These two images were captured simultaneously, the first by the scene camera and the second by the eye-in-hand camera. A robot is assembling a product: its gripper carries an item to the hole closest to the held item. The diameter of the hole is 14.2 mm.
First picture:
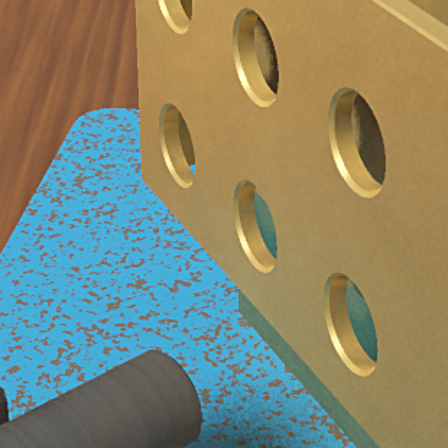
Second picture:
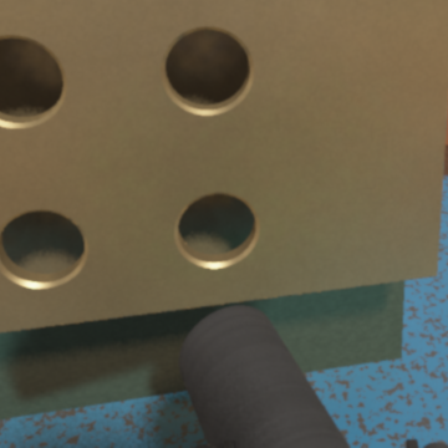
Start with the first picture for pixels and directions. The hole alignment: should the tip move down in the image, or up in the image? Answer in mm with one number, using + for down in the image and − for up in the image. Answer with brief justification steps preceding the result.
Tip at (173, 394), hole at (349, 324)
Gap along the axis ≈ 28.2 mm
Pushed straight in, it lands at (348, 337)
Its miss has a component of 12.5 px down in the image
Scale that way ≈ 6.97 px/mm
Offset = 12.5 / 6.97 = 1.8 mm
=> -1.8
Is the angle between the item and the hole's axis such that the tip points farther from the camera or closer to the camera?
Farther
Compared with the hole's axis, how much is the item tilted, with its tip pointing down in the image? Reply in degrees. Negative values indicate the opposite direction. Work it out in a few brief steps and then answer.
Tip at (173, 394)
10 mm back along its center line: (114, 426)
If it were straight, that would be at (105, 416)
The difference has a component of 11.8 px down in the image
At about 7.57 px/mm, that's 11.8 / 7.57 = 1.6 mm
Its tail end leans asin(1.6 / 10) = 9° that way, so its tip points up in the image
=> -9
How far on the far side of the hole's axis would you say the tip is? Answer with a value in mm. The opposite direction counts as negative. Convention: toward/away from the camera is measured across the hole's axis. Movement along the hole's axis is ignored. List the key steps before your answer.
The first picture: tip at (173, 394), hole at (349, 324)
The second picture: tip at (226, 346), hole at (217, 230)
Let g be the gap along the axis, d the offset away from the first picture's camera, and s the offset downward in the first picture
s ≈ 1.8 mm
In the first picture it looks 26.2 mm out along the axis: 0.9 g + 0.43 d = 26.2
In the second picture it looks -0.3 mm across the axis (right is positive): -0.78 d + 0.62 s = -0.3
Solving: g = 28.2 mm, d = 1.8 mm
=> 1.8
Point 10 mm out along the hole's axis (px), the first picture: (289, 343)
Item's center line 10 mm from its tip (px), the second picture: (250, 394)
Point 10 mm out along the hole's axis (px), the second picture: (220, 261)
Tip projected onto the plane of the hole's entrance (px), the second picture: (217, 243)
